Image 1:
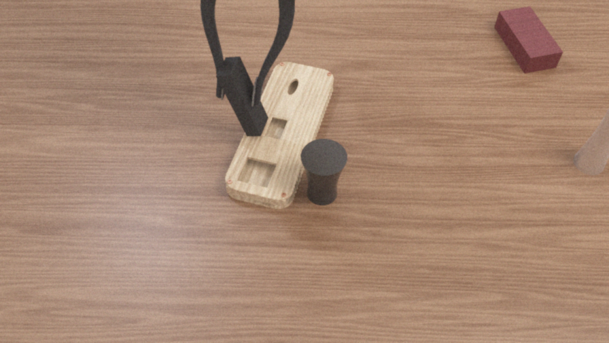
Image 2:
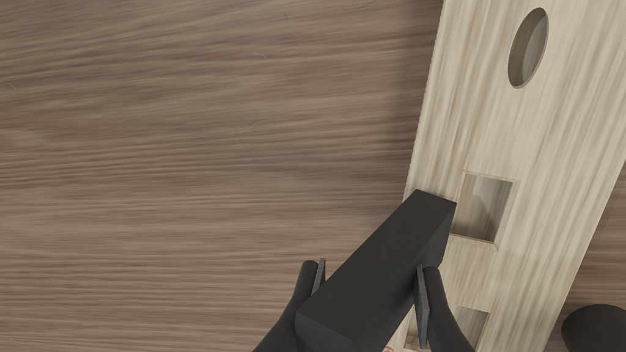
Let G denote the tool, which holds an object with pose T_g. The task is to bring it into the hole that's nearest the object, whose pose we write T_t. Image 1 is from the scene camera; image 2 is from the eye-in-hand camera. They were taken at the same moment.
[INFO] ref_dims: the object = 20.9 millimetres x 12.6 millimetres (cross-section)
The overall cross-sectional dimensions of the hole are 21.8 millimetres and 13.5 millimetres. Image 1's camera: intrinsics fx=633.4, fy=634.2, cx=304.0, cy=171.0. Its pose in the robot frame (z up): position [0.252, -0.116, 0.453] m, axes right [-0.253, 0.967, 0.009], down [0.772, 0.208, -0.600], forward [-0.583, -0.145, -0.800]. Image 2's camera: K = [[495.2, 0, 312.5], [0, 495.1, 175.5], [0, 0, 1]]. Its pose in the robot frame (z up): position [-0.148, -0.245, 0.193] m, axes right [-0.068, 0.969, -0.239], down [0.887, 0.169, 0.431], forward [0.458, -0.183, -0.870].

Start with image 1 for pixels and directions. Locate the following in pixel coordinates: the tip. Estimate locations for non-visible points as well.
(258, 127)
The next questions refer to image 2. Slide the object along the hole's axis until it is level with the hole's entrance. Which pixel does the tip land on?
(430, 221)
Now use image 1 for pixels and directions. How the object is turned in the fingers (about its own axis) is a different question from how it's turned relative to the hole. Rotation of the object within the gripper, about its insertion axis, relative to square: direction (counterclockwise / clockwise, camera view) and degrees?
clockwise, 7°
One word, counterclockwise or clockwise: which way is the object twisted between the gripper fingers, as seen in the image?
clockwise
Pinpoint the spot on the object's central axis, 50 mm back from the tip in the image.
(236, 82)
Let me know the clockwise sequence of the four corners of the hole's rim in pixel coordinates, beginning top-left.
(272, 115), (287, 119), (279, 138), (264, 134)
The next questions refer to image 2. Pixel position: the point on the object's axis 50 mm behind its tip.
(355, 317)
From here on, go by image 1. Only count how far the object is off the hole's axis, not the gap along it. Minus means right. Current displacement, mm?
15 mm
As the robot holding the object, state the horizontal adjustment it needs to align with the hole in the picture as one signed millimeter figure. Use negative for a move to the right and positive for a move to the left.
-15 mm
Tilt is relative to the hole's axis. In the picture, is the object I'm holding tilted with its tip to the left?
No
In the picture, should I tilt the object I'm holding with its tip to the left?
Yes
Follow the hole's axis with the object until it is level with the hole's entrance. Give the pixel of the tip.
(258, 129)
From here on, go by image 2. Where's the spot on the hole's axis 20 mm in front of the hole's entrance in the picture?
(484, 249)
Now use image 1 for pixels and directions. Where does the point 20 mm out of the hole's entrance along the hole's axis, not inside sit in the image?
(275, 110)
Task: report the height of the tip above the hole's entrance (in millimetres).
2 mm
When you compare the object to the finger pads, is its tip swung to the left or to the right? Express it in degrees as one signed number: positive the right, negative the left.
25
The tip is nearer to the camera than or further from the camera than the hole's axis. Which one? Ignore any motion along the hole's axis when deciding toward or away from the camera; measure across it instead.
nearer
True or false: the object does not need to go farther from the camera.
False
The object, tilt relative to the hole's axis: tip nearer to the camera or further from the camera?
nearer
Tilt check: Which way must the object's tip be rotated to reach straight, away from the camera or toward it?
The tip must be rotated 7° away from the camera.
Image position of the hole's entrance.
(276, 127)
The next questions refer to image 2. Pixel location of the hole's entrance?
(480, 211)
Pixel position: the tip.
(430, 224)
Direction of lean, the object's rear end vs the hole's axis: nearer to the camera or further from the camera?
nearer
